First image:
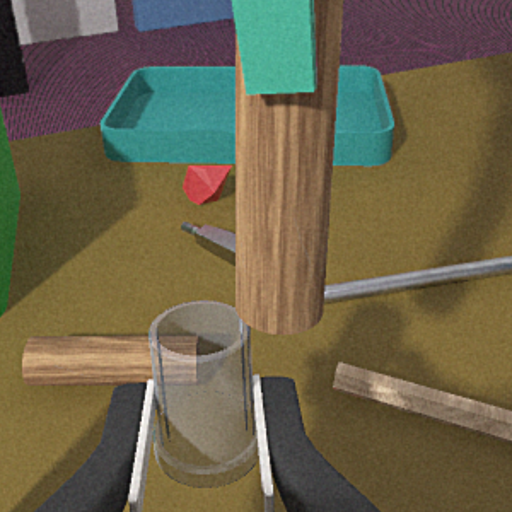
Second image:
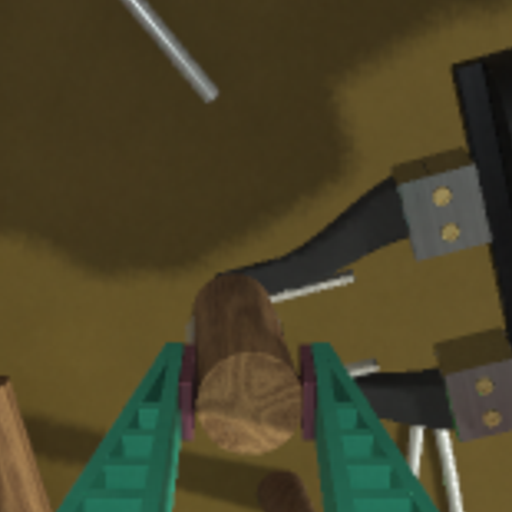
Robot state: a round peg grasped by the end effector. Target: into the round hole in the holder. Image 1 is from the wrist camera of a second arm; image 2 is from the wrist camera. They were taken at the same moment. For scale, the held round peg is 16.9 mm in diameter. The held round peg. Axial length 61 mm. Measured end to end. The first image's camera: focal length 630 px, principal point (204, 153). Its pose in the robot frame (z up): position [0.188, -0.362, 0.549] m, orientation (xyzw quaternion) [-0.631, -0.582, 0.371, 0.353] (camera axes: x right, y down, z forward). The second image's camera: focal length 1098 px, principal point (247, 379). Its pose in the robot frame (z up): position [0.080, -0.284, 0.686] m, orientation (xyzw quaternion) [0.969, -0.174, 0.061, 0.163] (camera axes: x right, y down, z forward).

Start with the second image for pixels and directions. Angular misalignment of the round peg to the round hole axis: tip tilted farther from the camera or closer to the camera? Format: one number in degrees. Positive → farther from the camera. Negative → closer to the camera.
+3

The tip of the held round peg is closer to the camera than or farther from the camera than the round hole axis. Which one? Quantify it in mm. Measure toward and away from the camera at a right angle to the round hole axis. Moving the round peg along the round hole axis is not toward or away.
16.4 mm closer
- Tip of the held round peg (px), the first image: (279, 306)
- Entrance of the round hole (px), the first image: (199, 327)
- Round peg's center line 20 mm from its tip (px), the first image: (282, 215)
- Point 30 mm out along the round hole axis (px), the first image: (188, 192)
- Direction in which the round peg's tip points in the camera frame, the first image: [0.02, 0.93, 0.38]
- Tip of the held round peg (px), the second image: (232, 313)
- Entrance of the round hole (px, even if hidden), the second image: (236, 376)
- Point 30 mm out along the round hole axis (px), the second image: (239, 429)
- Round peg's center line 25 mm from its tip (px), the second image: (238, 344)
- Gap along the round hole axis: 6.4 mm
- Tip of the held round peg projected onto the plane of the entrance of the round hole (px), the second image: (232, 304)
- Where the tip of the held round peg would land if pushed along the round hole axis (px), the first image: (279, 334)

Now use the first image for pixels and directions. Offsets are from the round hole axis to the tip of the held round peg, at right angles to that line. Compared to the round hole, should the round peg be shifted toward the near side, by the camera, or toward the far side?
Toward the far side, 3.4 mm.
